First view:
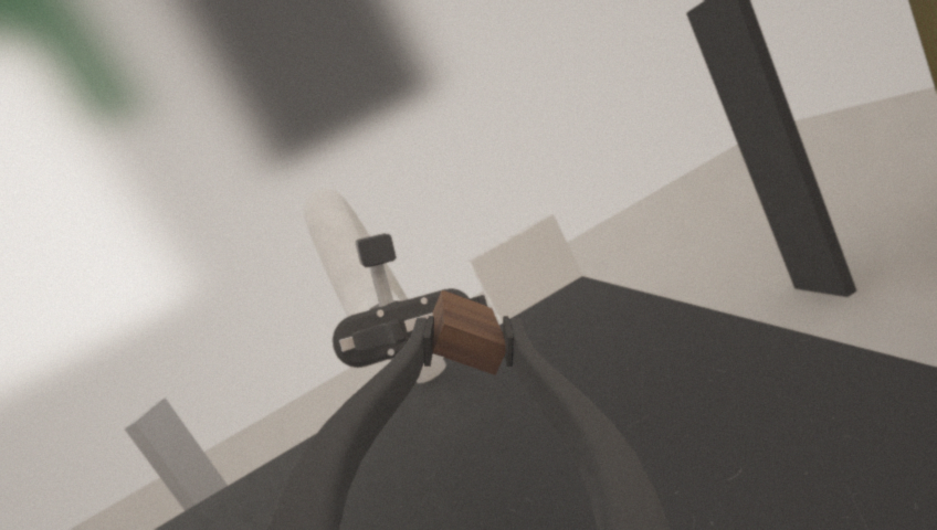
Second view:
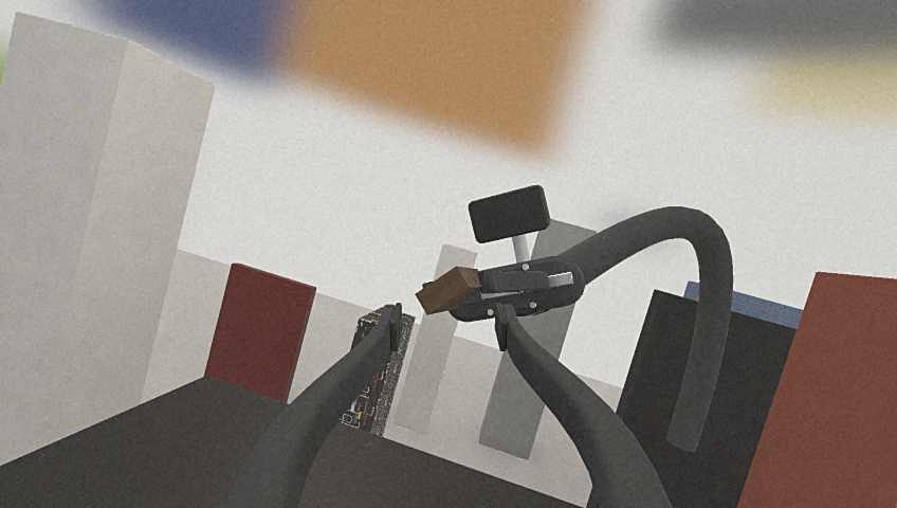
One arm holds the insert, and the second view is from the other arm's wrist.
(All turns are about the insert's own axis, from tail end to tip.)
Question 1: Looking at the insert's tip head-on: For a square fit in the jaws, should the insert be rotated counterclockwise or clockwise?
clockwise
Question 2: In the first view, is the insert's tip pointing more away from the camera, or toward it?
away
